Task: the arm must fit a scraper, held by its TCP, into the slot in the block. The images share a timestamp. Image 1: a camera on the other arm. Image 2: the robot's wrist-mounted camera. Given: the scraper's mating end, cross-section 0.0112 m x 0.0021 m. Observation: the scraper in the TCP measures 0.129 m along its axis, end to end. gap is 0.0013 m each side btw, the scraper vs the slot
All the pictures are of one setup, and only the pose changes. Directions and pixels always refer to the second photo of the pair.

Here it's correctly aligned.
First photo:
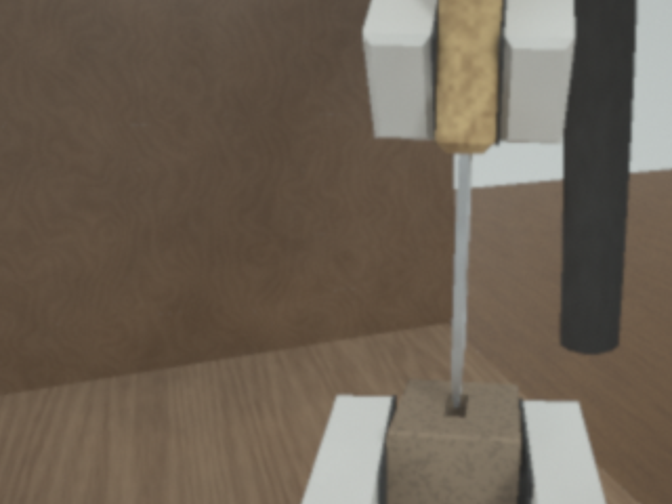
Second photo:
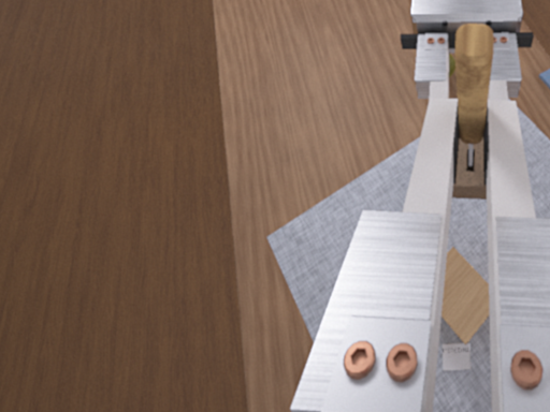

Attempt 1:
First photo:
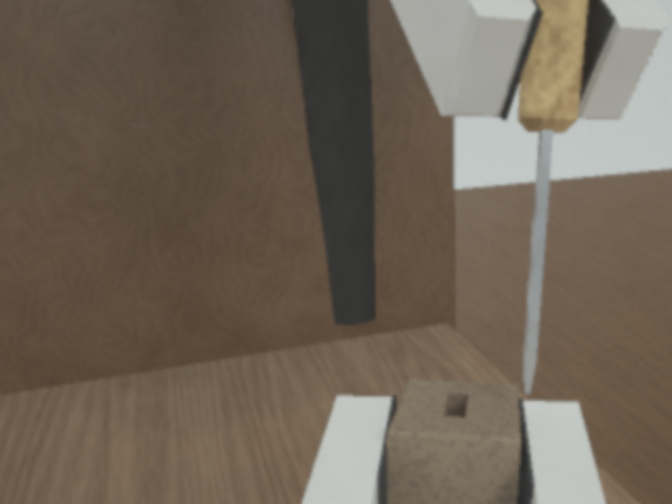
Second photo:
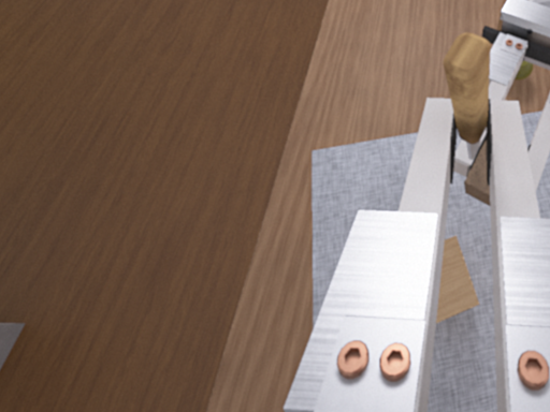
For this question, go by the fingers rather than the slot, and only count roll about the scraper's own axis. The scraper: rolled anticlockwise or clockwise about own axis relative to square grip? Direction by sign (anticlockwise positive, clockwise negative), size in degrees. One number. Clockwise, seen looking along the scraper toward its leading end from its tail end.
-25
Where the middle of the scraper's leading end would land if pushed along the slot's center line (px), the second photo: (474,156)

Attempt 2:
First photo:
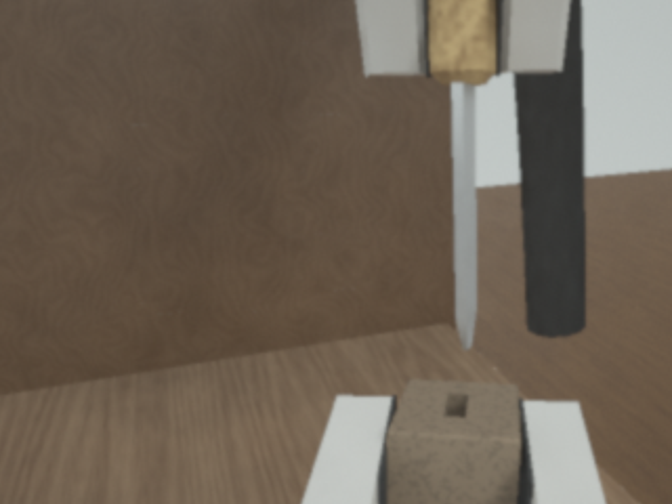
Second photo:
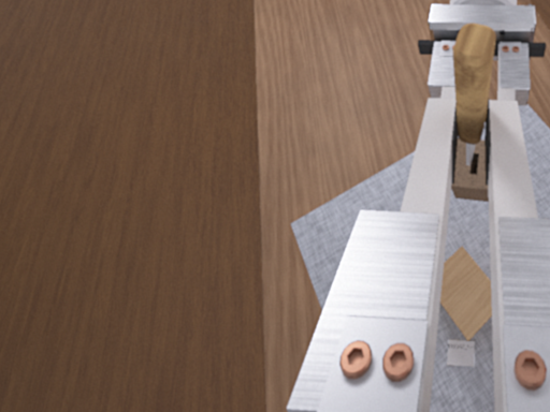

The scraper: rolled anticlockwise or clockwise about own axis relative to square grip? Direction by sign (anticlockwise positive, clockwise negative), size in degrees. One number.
-14
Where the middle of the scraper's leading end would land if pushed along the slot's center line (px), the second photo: (471,165)

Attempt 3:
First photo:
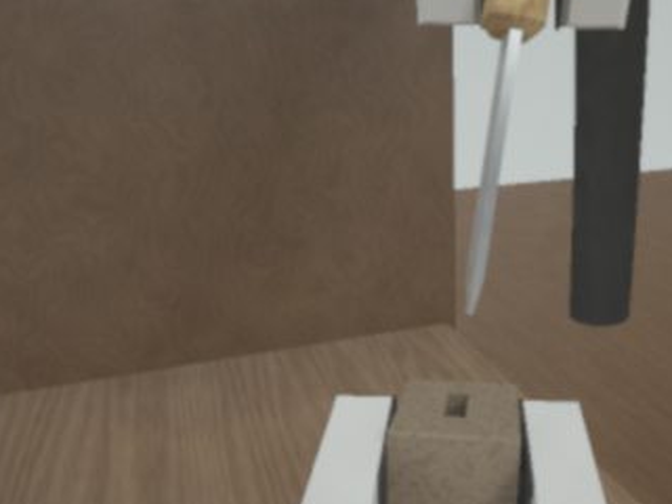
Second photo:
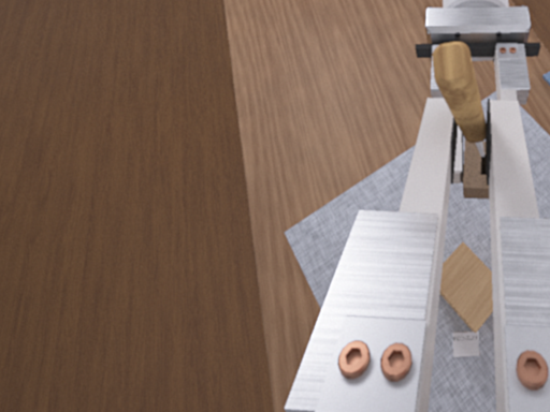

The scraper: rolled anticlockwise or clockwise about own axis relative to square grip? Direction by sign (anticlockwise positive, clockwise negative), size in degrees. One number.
9
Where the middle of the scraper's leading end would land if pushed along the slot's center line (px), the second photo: (481,158)

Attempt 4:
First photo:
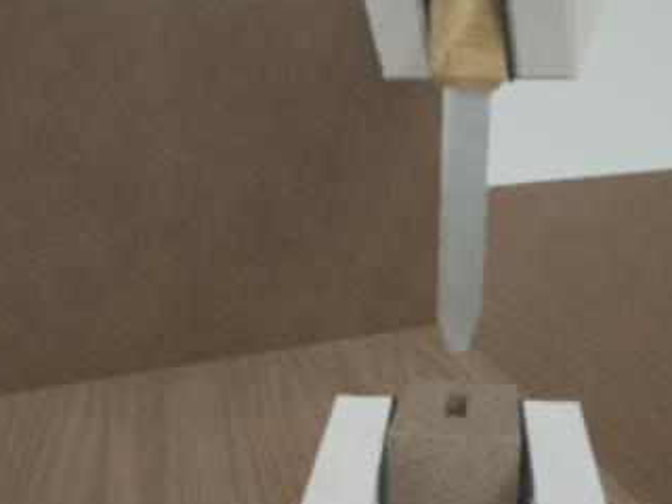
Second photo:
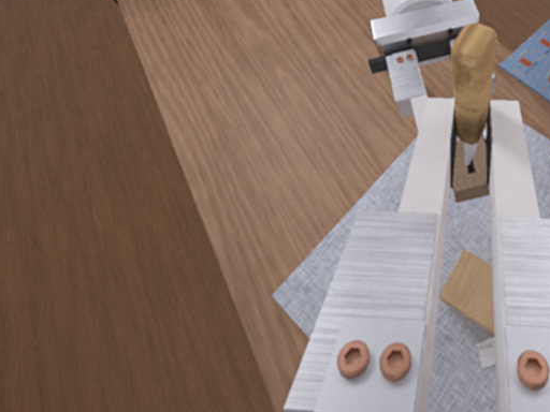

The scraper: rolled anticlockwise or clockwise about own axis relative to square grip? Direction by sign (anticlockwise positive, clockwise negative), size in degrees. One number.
-25
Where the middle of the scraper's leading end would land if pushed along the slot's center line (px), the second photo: (470,164)

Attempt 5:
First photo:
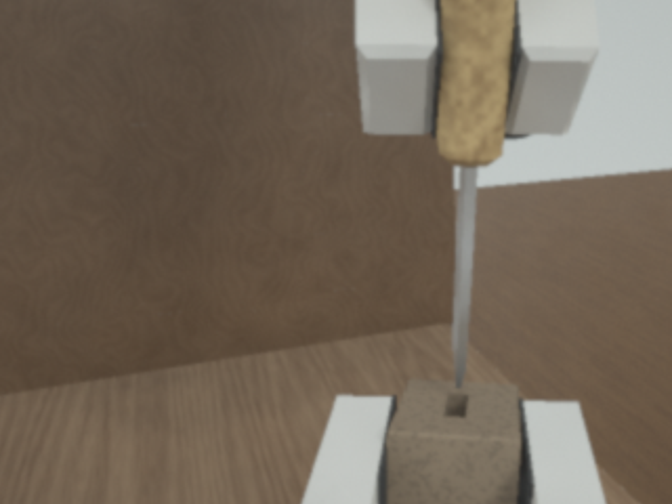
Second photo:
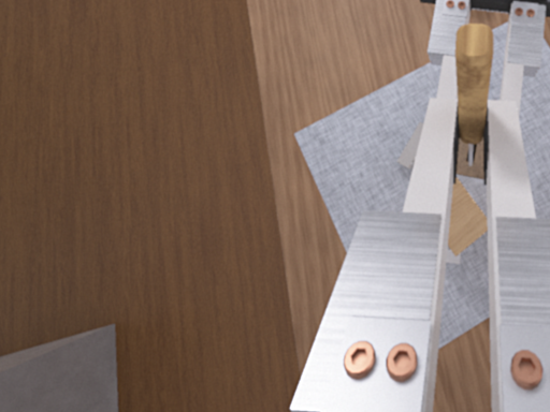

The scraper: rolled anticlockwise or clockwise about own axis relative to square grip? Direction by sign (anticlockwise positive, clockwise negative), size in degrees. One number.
0
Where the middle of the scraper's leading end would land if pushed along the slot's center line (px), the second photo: (470,159)
